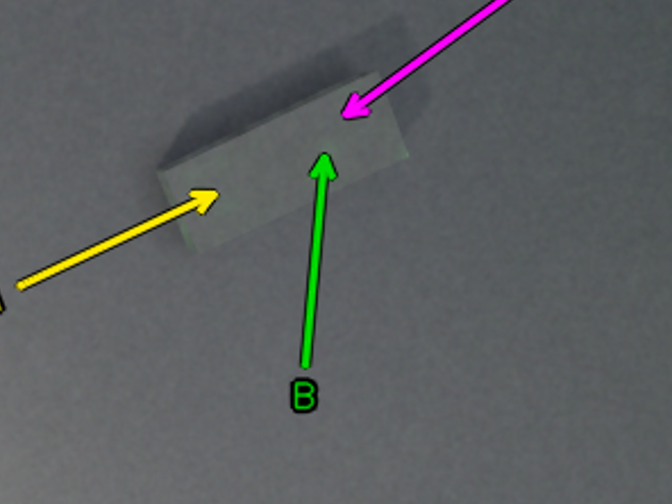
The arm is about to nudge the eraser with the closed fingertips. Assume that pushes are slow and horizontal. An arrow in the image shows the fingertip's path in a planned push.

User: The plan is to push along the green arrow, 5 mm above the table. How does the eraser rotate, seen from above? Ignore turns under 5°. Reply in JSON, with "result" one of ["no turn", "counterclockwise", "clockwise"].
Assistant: {"result": "counterclockwise"}

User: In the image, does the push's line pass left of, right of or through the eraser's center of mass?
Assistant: Right of it

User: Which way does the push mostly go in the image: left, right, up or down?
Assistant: up

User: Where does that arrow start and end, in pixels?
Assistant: From (305, 365) to (324, 157)
